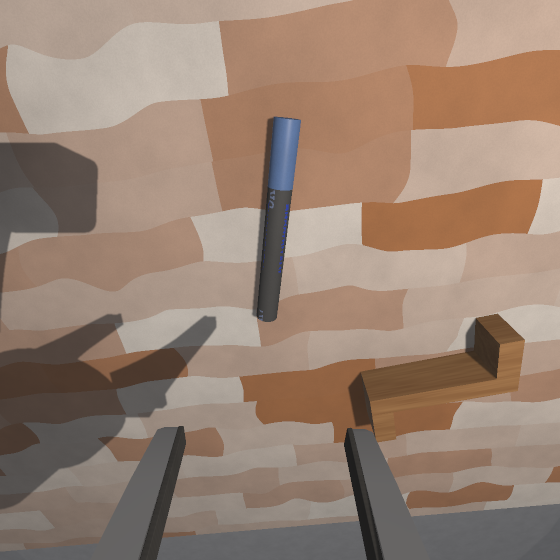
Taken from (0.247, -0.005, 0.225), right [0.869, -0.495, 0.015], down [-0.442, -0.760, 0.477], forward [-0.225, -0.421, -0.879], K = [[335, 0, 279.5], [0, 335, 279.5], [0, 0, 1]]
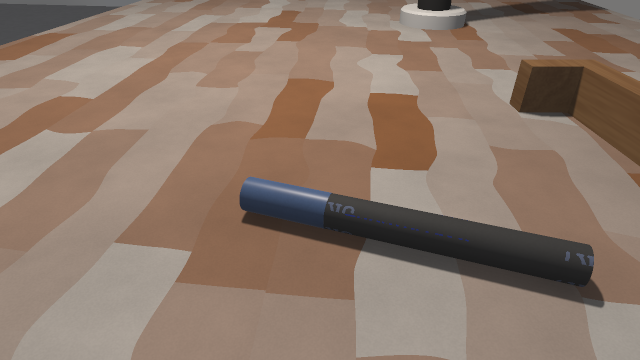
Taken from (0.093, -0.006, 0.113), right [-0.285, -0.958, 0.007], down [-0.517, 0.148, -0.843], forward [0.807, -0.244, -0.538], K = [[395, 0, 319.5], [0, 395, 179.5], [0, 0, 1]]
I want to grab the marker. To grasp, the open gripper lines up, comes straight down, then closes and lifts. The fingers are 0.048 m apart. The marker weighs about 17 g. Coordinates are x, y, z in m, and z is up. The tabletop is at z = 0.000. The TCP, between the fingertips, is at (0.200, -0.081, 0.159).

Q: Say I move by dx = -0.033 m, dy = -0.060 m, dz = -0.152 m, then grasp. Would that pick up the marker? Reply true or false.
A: false

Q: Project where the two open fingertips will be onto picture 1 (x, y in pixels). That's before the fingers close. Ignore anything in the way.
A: (243, 322) and (303, 323)

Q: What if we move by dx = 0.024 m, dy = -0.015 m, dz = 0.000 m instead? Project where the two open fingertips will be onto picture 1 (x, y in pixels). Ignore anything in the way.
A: (279, 434) and (436, 436)

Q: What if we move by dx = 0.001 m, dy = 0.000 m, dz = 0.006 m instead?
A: (182, 452) and (352, 454)

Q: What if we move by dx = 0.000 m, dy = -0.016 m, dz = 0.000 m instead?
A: (215, 462) and (365, 463)

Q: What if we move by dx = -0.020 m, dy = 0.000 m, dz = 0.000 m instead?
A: (133, 455) and (287, 457)

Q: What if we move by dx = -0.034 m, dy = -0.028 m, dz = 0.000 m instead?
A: (157, 510) and (292, 511)
